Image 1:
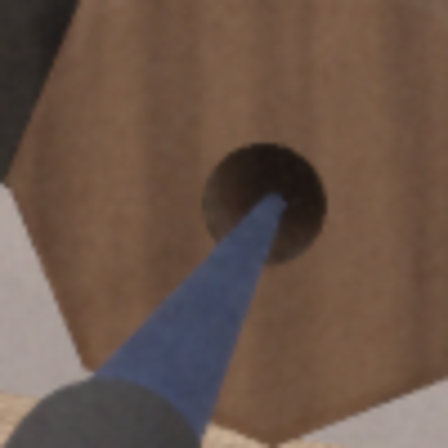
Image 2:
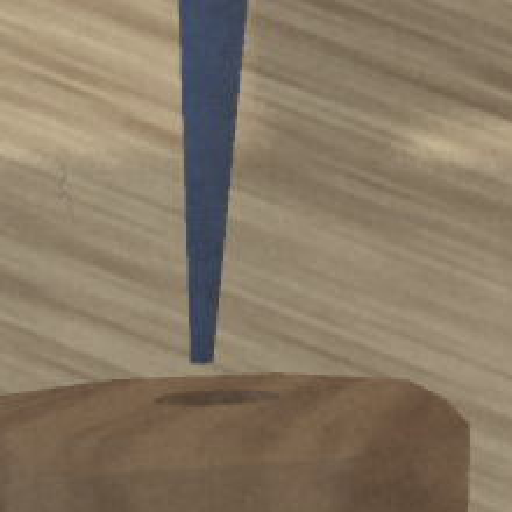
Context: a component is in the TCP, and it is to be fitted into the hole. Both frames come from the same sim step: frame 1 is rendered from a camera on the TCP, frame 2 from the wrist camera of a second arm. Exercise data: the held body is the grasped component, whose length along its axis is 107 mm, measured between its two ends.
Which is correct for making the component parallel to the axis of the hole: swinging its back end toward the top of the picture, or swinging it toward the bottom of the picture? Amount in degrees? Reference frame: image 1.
0°
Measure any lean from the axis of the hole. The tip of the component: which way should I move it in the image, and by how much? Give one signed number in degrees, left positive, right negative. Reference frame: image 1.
-2°
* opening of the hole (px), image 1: [264, 204]
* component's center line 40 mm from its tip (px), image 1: [156, 394]
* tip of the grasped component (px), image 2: [201, 363]
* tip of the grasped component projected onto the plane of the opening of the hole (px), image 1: [280, 195]
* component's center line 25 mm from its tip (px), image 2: [211, 50]
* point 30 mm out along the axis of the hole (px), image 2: [242, 23]
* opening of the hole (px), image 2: [217, 397]
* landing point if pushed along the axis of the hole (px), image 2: [199, 398]
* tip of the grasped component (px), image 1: [272, 205]
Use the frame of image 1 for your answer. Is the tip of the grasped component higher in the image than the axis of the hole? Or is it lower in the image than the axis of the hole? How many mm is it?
higher, 0.7 mm
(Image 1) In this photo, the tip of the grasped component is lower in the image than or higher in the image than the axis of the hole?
higher
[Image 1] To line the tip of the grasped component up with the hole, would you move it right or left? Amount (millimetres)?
left, 1.2 mm
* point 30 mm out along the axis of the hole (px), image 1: [164, 334]
